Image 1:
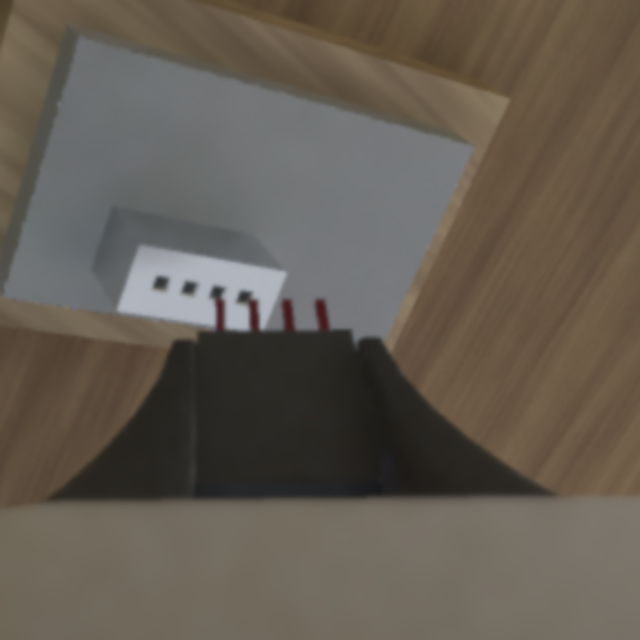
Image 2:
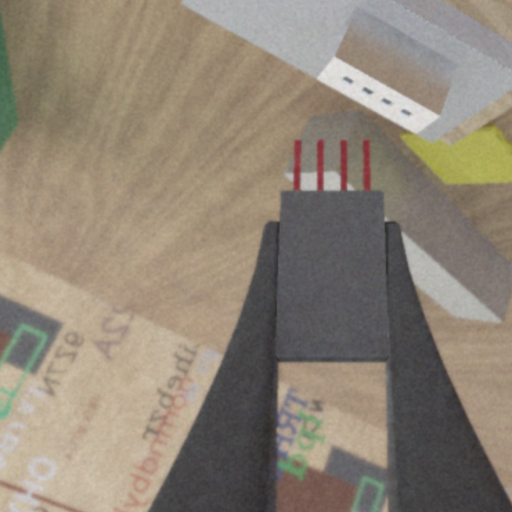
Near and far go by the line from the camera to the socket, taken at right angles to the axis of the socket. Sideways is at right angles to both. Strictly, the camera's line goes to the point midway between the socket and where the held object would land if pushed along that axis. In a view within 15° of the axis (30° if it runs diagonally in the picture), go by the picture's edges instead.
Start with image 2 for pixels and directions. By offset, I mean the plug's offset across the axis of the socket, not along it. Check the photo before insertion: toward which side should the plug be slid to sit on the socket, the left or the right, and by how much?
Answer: The right, 3.8 mm

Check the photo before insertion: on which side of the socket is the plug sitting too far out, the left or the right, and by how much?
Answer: The left, 3.8 mm

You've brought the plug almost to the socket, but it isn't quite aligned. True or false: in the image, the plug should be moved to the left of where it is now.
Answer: False

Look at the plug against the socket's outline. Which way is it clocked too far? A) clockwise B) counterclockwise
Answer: B

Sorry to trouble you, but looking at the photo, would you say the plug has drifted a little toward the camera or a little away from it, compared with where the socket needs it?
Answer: away

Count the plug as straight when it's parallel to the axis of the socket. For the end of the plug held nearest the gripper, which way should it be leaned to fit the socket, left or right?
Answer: left

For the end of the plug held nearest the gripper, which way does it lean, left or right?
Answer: right

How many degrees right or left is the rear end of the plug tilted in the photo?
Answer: 20.8° right.
